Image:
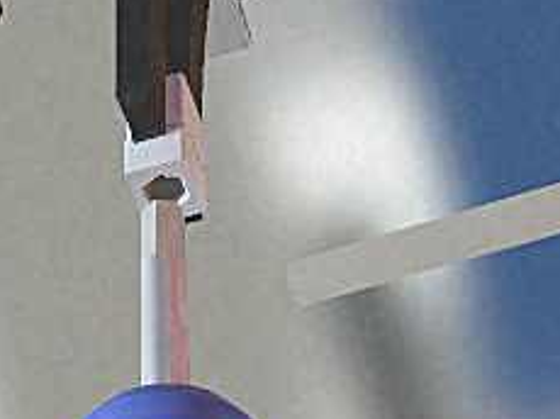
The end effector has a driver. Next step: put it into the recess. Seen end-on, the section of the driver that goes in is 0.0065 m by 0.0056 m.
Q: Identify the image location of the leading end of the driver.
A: (162, 210)
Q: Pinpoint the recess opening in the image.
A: (165, 193)
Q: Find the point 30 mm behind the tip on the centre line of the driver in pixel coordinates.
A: (165, 386)
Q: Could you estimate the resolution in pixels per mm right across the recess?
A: 6.5
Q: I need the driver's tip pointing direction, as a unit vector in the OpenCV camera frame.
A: [-0.03, -0.87, 0.50]
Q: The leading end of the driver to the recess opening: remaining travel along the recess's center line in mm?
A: 6.6 mm
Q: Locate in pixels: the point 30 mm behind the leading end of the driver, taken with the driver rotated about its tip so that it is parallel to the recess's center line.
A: (163, 359)
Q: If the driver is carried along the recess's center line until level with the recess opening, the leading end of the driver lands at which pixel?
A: (162, 182)
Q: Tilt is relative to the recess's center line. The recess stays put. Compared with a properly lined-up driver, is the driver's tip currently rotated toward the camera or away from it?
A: The tip is rotated 12° toward the camera.
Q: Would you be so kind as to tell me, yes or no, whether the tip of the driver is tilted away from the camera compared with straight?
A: No
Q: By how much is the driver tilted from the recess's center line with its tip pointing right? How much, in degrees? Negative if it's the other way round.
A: -1
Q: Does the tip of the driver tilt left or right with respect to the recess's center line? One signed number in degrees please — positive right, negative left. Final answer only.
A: -1
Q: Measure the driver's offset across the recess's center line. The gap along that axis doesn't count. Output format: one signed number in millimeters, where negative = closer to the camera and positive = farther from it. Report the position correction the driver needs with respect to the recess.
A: 2.0
